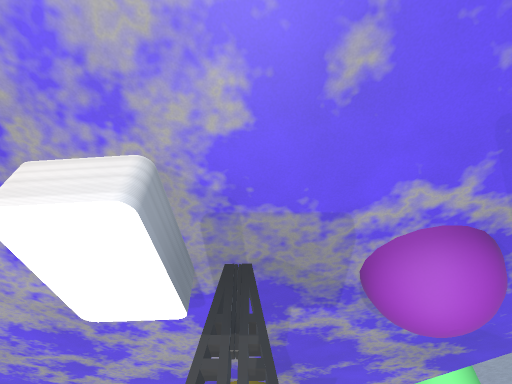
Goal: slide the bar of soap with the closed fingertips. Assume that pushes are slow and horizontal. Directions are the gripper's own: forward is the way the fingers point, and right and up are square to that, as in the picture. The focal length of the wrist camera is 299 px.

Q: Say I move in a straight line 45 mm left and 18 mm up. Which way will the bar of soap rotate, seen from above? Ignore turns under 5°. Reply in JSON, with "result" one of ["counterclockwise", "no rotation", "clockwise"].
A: {"result": "no rotation"}

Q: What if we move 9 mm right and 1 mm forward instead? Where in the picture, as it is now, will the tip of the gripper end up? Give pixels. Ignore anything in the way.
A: (258, 266)

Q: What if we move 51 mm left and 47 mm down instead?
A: (155, 315)
